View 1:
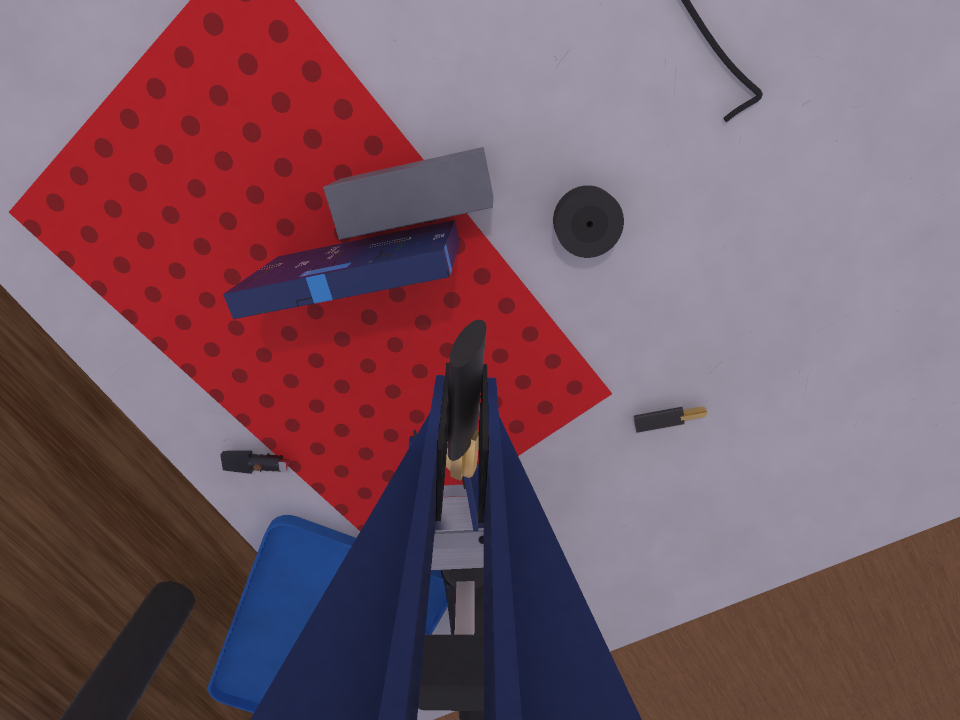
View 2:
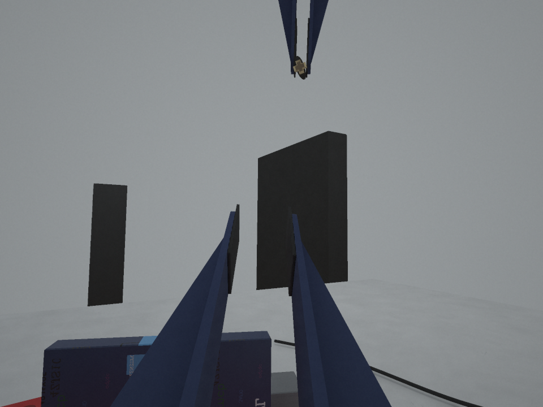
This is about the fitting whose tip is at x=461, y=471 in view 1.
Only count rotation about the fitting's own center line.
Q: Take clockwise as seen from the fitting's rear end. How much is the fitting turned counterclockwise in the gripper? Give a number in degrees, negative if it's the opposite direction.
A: -21
